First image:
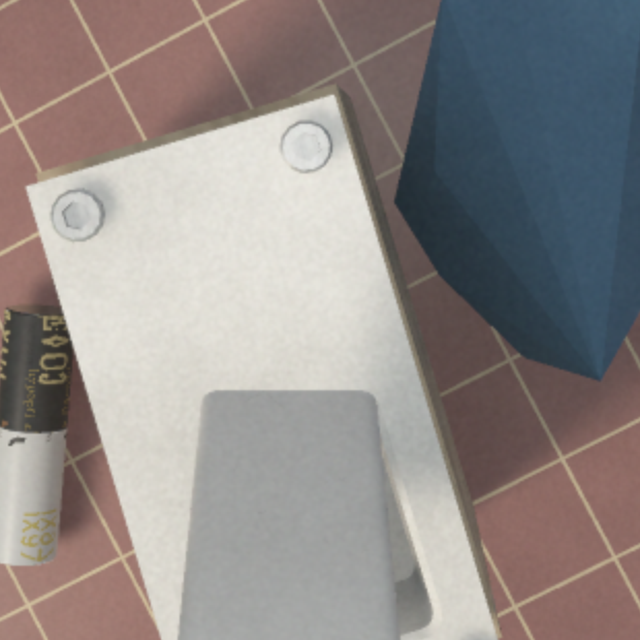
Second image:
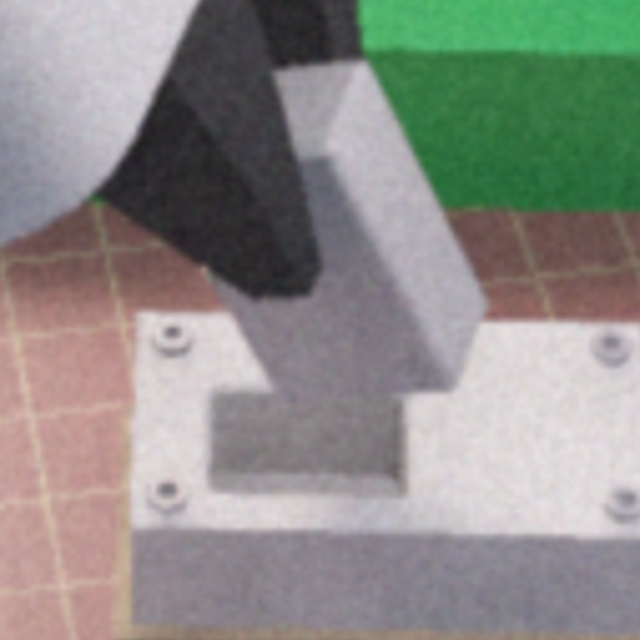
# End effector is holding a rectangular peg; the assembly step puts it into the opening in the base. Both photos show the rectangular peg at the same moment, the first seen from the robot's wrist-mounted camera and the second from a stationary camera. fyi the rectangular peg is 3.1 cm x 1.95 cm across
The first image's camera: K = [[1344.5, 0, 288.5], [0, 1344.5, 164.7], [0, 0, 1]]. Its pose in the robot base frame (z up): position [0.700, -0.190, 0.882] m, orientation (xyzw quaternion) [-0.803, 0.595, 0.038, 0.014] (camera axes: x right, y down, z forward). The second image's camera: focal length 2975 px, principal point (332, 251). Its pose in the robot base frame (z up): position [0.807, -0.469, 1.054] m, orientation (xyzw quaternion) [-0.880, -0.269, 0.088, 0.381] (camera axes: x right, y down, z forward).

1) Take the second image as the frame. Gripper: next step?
Swing the rectangular peg's tail end 26 degrees to the right and 7 degrees nearer to the camera, pivoting on its tip. Roll it 16 degrees anticlockwise, as seen from its tail end. Move the rectangular peg 10.4 mm to the left and 3.8 mm nearer to the camera. Then slide it straight in.

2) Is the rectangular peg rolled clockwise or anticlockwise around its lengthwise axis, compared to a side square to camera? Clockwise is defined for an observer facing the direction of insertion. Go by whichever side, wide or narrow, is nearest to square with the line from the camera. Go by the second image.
clockwise
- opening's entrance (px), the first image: (330, 533)
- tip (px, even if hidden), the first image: (289, 494)
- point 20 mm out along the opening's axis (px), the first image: (340, 579)
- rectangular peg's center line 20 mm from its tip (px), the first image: (289, 623)
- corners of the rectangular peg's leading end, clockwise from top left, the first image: (211, 392), (366, 392), (360, 589), (217, 589)
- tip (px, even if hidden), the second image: (384, 354)
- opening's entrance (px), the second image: (308, 441)
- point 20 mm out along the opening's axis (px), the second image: (314, 362)
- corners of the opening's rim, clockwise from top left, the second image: (209, 388), (406, 393), (409, 495), (207, 490)
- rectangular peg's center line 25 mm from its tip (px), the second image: (322, 240)
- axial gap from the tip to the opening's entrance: 18.7 mm
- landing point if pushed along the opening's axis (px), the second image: (376, 428)
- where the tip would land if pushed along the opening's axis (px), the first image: (286, 460)
